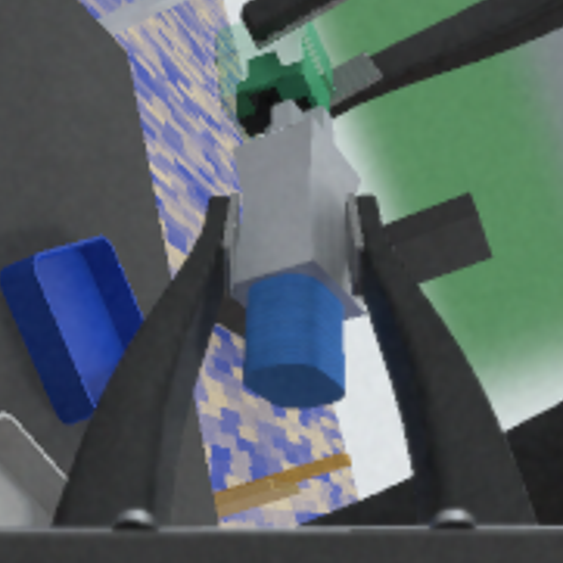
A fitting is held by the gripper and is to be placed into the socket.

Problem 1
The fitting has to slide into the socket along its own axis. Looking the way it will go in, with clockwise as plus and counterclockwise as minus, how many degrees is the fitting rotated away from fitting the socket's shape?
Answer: -8°

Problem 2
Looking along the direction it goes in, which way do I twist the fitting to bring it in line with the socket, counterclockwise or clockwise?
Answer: Twist it 8° clockwise.

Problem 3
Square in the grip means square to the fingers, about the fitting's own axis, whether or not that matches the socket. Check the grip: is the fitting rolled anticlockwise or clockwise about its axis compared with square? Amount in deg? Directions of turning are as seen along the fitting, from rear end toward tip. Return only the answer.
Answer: anticlockwise, 30°

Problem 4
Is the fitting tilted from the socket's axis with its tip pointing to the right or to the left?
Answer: right

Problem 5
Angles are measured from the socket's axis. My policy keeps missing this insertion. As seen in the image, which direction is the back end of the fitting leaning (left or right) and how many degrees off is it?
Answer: Left, 2 degrees

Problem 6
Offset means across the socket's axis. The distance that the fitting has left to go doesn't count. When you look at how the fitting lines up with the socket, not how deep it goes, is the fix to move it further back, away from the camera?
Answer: Yes

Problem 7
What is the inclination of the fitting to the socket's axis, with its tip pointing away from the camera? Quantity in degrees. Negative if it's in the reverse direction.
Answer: -2

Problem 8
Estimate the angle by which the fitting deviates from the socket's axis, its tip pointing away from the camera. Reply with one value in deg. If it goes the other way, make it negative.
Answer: -2
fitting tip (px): (298, 122)
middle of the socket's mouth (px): (276, 117)
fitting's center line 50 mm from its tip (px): (296, 283)
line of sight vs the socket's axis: 43°
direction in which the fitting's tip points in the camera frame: [0.02, -0.84, 0.55]
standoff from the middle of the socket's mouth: 0.0050 m
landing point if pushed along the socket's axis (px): (298, 109)
